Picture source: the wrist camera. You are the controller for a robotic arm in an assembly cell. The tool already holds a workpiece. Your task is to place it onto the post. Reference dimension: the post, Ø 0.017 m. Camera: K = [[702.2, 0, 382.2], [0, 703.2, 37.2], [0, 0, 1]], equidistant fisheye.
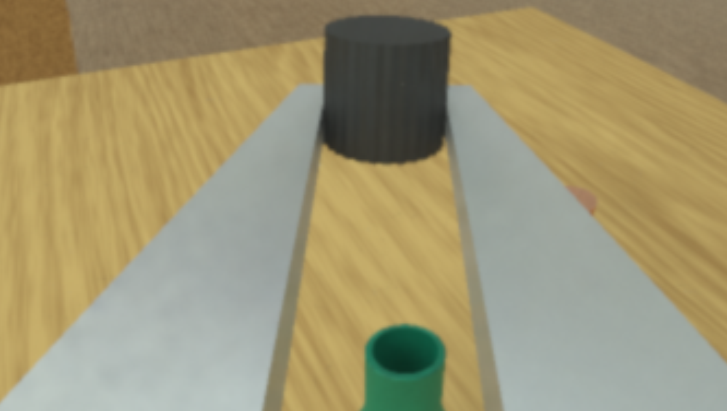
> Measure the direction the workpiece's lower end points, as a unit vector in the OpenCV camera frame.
[-0.04, 0.97, 0.24]
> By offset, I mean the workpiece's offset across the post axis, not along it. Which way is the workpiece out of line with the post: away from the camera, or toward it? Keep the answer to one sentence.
It is out of line away from the camera.
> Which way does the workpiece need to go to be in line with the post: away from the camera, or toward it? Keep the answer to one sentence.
It needs to go toward the camera.
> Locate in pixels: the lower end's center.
(383, 140)
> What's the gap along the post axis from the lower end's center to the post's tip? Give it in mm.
42.6 mm
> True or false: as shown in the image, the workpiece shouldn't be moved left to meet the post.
True
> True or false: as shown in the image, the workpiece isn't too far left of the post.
False
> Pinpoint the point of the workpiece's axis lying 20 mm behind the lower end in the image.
(387, 38)
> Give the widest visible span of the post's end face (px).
82 px
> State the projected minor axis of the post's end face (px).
57 px
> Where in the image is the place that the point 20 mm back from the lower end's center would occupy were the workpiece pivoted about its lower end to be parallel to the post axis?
(384, 42)
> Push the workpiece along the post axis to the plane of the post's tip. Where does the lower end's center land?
(382, 306)
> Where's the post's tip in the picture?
(405, 350)
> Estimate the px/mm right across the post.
4.8
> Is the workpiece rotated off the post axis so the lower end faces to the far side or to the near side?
near side
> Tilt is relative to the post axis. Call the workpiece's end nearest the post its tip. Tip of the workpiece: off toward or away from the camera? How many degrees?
Toward, 6°
